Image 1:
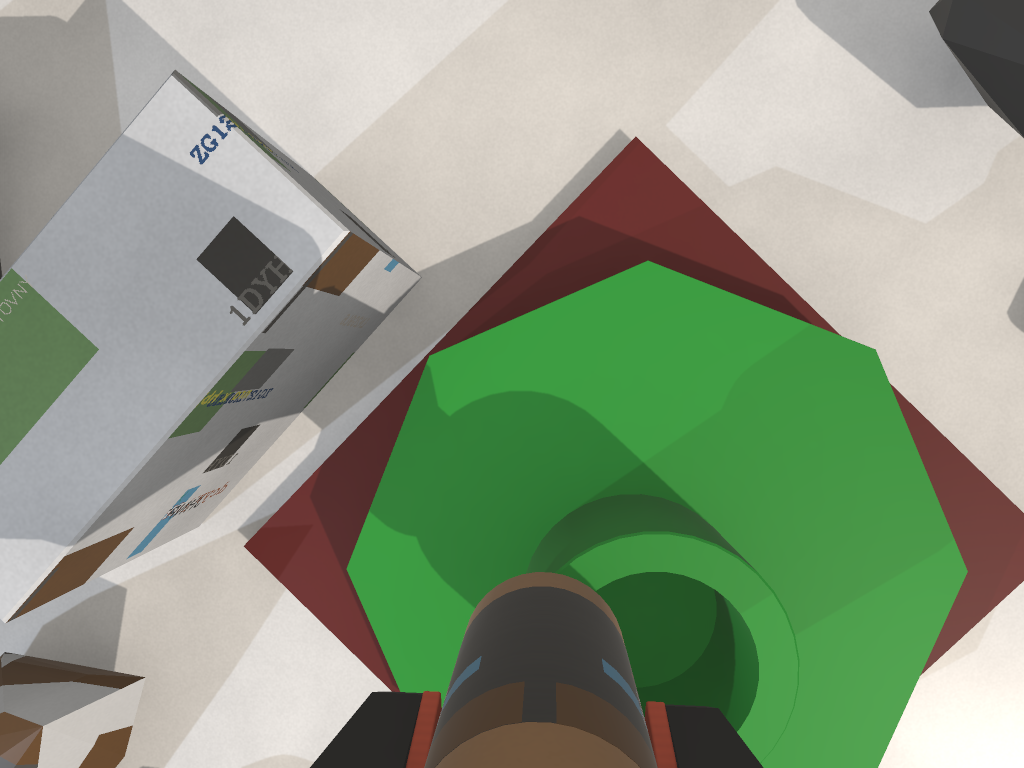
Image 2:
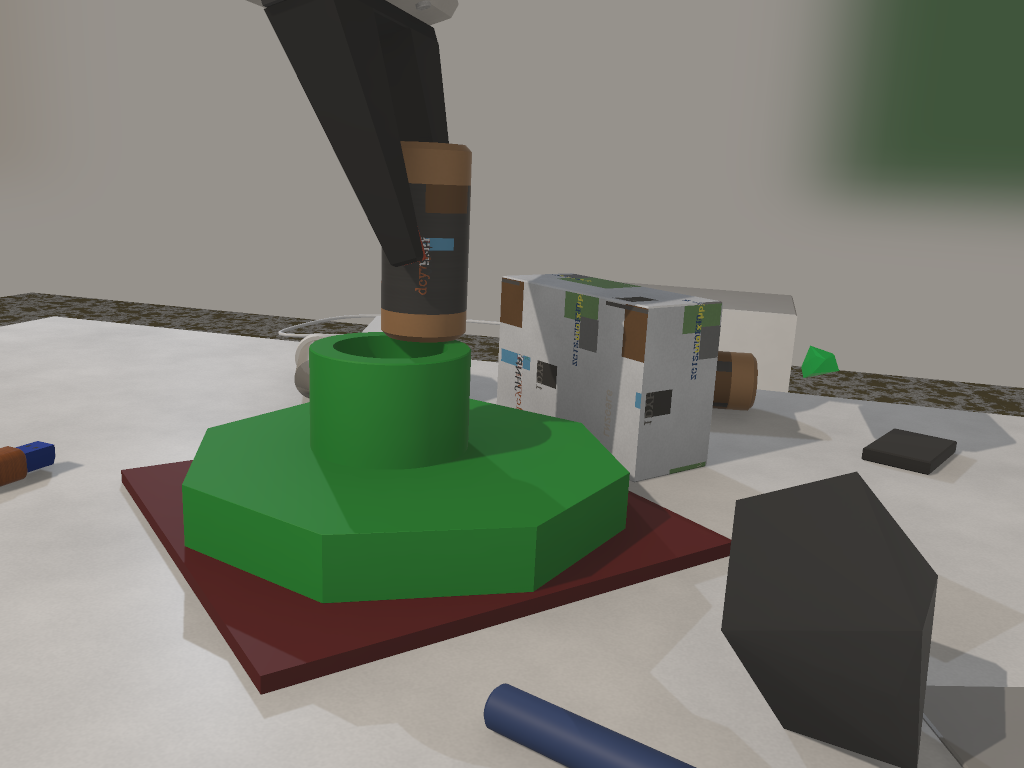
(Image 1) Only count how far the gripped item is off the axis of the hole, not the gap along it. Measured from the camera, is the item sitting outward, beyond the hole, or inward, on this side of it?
Inward

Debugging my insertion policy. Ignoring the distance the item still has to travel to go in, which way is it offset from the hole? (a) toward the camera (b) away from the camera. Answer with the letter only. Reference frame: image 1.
a

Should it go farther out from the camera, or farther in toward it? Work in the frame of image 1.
Farther out from the camera, 7.7 mm.

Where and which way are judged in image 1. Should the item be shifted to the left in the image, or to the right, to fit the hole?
It should be shifted to the right.

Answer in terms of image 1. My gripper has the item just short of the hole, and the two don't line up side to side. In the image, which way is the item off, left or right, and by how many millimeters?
Left, 18.7 mm
